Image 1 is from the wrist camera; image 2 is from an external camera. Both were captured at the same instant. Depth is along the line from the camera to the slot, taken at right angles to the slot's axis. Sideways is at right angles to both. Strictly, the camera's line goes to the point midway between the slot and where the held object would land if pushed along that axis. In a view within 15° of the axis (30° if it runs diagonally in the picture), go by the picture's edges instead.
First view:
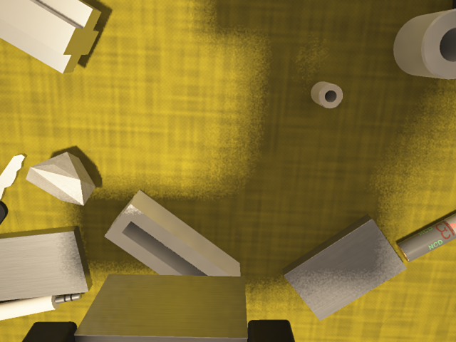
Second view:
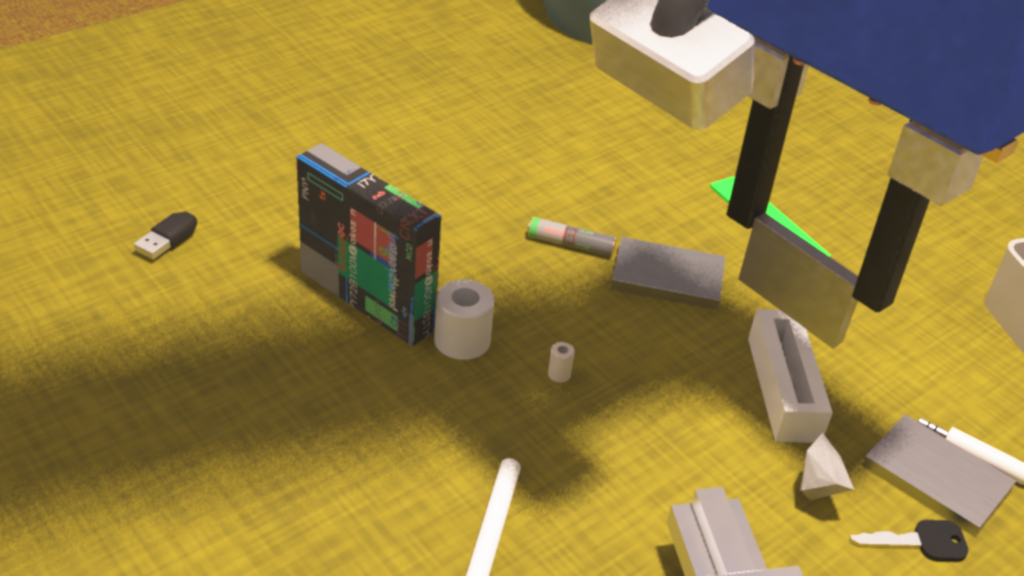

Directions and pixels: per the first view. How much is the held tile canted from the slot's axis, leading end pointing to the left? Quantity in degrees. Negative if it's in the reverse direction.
-1.5
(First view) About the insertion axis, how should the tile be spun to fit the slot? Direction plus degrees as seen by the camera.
CW 38.8°
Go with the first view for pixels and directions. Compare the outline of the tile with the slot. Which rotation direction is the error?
Counterclockwise
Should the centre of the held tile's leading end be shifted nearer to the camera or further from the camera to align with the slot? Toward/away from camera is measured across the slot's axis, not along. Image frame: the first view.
further
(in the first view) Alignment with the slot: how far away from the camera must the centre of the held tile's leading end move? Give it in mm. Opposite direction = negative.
8.0
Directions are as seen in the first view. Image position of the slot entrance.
(173, 260)
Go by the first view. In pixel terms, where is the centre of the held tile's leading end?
(176, 282)
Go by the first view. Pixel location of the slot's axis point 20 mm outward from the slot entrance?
(167, 284)
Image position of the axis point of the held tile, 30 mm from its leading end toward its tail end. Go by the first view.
(163, 334)
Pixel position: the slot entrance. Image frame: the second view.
(793, 359)
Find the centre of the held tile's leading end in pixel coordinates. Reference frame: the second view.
(789, 310)
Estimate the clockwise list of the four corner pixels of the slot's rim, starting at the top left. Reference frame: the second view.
(773, 318), (789, 319), (814, 403), (797, 403)
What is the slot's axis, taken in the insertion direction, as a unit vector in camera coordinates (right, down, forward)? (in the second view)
[-0.08, 0.75, 0.65]
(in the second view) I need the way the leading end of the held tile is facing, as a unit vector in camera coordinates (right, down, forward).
[-0.08, 0.74, 0.67]
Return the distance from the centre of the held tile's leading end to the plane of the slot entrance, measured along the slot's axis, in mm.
29.3 mm
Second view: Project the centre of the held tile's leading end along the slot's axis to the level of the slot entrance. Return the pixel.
(774, 359)
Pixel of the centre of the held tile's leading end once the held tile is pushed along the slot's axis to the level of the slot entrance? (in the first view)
(184, 246)
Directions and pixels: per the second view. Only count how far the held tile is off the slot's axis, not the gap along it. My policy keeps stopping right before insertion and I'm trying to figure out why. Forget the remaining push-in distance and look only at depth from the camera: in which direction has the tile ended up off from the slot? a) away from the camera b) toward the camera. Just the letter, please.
b
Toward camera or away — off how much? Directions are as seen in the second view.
3.7 mm toward the camera.
